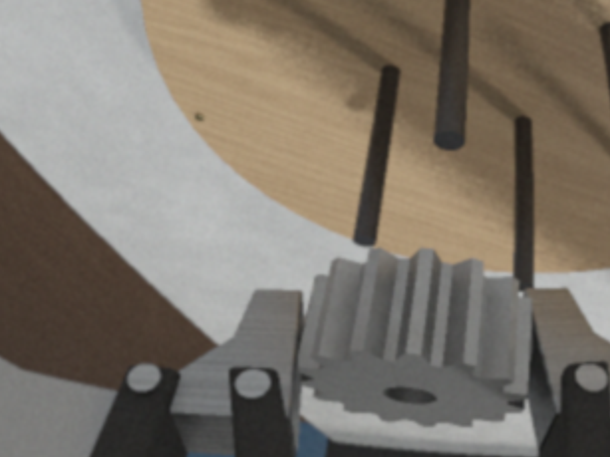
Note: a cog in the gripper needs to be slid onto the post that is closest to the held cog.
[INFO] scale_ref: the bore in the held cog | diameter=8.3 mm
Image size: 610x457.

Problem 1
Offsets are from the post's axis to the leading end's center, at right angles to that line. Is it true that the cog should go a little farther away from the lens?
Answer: Yes
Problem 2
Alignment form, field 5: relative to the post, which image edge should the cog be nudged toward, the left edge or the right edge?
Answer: Right edge
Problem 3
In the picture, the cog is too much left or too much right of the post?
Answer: Too much left
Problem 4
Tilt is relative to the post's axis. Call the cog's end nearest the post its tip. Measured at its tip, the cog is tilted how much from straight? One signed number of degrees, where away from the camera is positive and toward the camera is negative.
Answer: +3°
